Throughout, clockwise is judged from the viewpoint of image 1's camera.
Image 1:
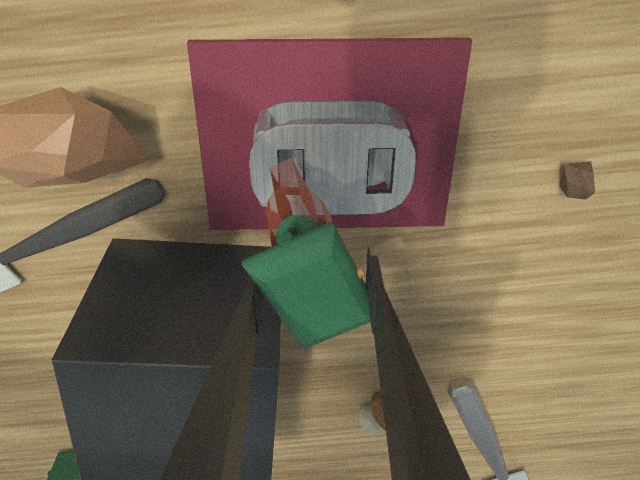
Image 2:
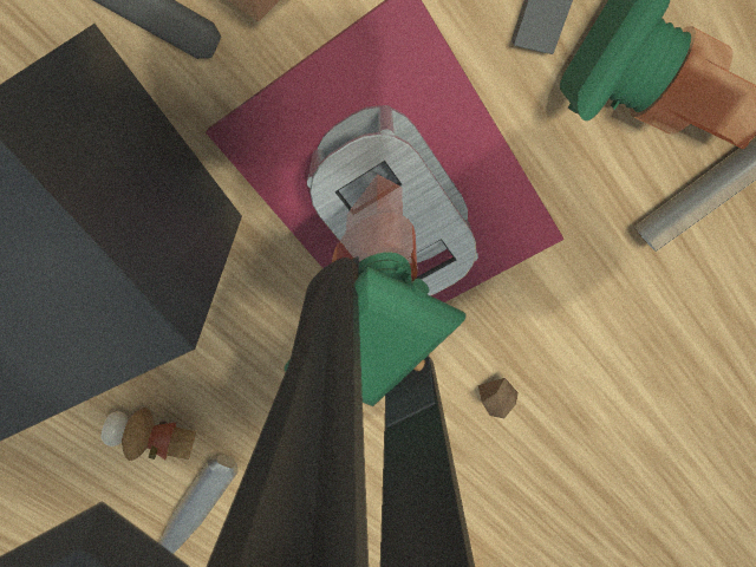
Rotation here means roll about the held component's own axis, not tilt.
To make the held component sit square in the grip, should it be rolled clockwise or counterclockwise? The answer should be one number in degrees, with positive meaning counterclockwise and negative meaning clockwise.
-23
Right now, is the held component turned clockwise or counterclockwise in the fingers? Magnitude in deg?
23° counterclockwise
